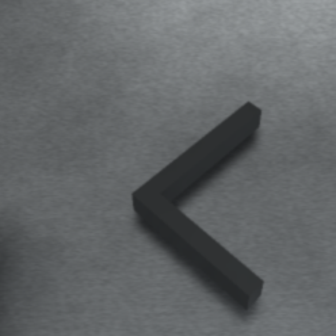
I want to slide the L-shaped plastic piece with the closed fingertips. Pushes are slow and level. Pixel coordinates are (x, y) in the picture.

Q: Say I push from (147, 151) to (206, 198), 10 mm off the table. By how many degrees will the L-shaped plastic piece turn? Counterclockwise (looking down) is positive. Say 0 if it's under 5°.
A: 0
